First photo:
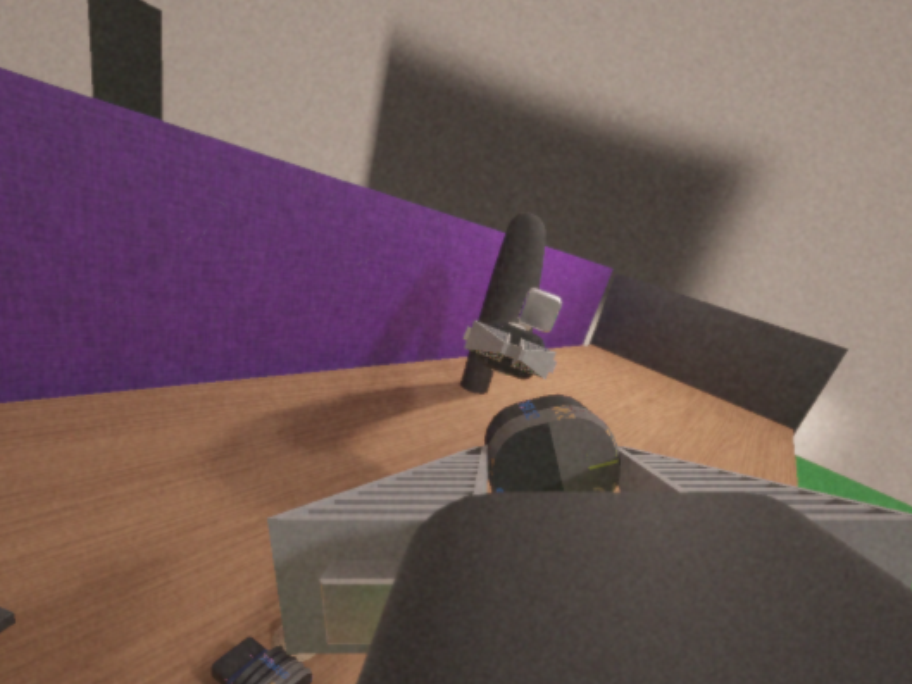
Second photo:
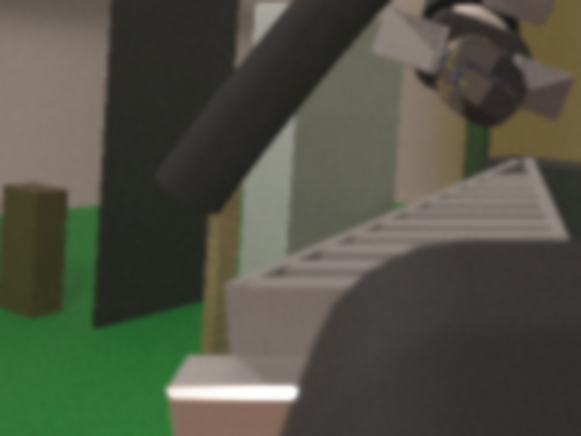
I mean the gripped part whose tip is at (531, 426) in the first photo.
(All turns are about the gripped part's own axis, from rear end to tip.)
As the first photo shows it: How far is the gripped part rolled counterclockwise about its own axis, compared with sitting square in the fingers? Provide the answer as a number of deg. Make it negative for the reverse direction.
14

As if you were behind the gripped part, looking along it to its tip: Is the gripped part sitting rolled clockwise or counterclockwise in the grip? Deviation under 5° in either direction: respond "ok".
Counterclockwise

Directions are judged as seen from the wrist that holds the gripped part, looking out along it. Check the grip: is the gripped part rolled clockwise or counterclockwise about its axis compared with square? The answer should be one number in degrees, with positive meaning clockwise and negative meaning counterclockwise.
-14
